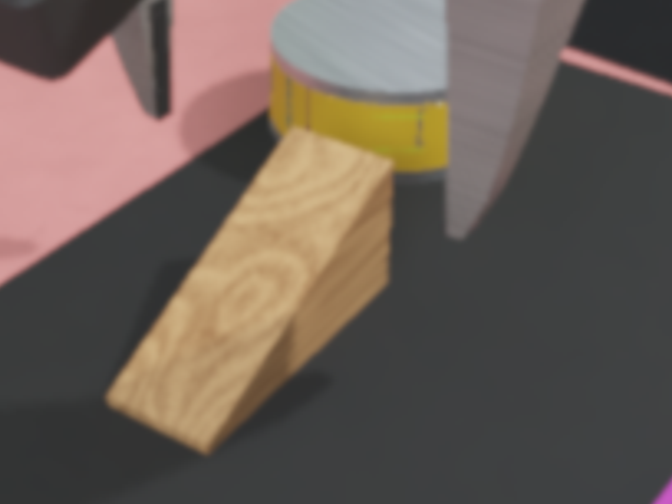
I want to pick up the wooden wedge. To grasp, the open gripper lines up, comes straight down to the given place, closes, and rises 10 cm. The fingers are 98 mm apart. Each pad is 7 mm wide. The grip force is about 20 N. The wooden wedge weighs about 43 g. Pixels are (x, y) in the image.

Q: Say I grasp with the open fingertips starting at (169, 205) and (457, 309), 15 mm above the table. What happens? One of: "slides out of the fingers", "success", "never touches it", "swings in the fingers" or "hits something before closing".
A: success
